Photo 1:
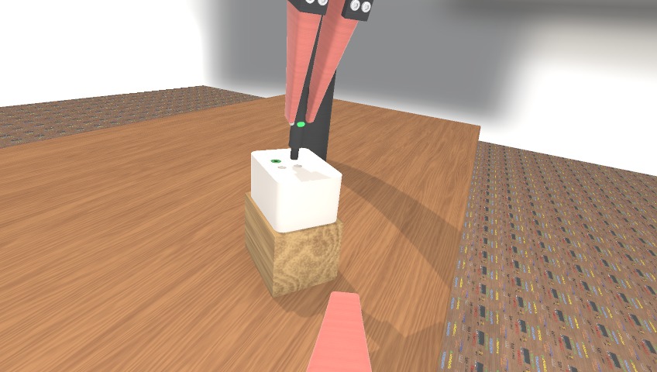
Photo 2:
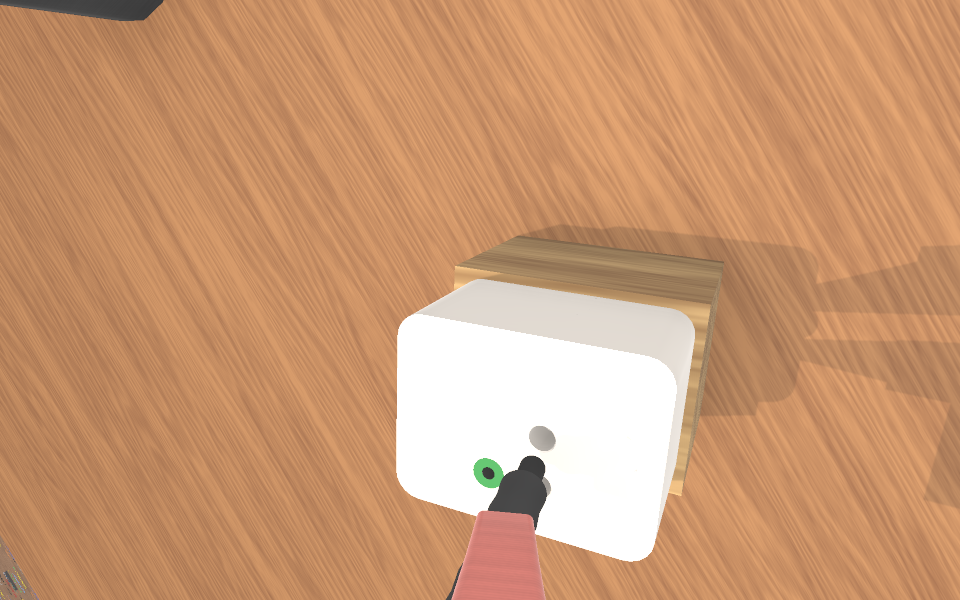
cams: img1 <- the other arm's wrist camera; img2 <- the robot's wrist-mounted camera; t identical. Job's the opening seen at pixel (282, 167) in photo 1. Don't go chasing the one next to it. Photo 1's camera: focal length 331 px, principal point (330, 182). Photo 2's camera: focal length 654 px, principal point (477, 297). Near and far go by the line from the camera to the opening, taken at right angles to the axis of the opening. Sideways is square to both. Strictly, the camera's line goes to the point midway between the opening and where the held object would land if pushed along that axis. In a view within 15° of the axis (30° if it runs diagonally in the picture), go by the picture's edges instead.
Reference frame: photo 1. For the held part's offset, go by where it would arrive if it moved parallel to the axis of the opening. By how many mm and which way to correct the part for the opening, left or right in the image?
9.4 mm left
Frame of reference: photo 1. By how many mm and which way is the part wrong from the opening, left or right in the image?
9.4 mm right
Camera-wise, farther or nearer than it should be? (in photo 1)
Farther
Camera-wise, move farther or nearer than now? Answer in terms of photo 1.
Nearer
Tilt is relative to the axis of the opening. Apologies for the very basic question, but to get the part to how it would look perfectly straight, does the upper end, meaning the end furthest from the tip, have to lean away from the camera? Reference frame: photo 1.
Yes
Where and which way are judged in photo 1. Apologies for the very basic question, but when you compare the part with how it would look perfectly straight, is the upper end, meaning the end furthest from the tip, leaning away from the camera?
No
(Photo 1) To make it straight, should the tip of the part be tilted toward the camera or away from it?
The tip should be tilted 6° toward the camera.
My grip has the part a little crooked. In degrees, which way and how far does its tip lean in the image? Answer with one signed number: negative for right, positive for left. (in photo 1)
2°
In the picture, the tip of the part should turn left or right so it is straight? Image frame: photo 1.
right
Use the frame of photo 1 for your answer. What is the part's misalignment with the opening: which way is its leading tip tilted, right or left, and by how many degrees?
Left, 2 degrees
